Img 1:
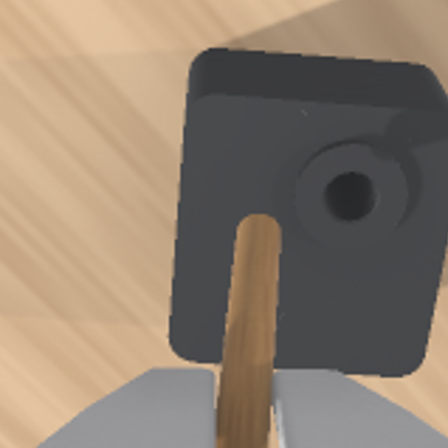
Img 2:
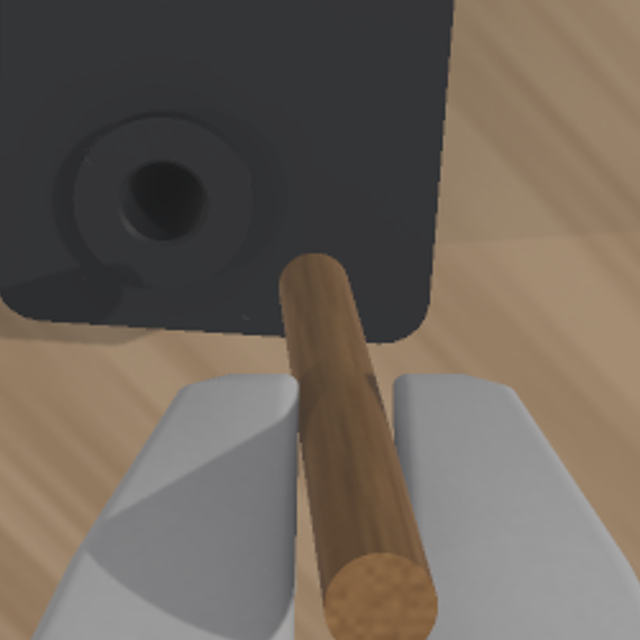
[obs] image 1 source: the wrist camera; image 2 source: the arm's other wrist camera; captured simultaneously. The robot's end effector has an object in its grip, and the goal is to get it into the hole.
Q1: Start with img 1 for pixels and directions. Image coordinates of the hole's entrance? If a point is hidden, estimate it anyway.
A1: (351, 197)
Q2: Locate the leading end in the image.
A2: (258, 232)
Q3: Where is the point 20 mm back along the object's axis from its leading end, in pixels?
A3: (251, 314)
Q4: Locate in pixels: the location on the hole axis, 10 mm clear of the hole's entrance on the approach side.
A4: (358, 224)
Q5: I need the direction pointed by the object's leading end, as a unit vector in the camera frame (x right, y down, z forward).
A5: [0.10, -0.57, 0.81]
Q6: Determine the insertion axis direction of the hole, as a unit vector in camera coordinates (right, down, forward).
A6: [0.03, -0.48, 0.88]
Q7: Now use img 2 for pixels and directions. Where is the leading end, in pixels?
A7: (313, 287)
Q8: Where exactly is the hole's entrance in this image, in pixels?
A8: (162, 203)
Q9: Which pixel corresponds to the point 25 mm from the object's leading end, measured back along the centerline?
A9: (333, 382)
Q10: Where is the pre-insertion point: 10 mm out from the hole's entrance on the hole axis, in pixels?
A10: (152, 241)
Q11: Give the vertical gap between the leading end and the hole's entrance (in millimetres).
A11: 16.8
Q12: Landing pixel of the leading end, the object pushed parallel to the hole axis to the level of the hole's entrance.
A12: (315, 218)
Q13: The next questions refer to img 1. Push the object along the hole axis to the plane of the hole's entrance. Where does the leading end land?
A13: (255, 187)
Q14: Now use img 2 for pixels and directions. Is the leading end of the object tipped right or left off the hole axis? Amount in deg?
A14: 2.9° left
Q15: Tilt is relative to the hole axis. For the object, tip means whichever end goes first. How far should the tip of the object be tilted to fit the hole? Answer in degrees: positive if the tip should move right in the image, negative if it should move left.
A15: +2.9°
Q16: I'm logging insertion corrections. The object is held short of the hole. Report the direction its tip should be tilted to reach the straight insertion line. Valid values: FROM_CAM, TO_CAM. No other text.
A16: TO_CAM
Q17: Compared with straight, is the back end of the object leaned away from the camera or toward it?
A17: Toward the camera
